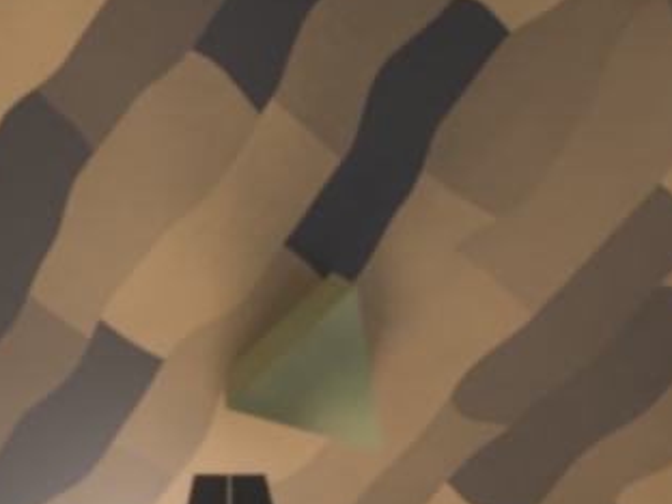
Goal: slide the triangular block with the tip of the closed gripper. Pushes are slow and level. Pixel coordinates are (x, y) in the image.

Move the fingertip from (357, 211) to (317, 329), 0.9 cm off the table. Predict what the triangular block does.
It slides along with almost no turn.

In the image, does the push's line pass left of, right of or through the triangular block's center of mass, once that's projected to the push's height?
Through it

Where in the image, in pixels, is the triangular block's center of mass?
(312, 367)

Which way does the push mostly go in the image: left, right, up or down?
down
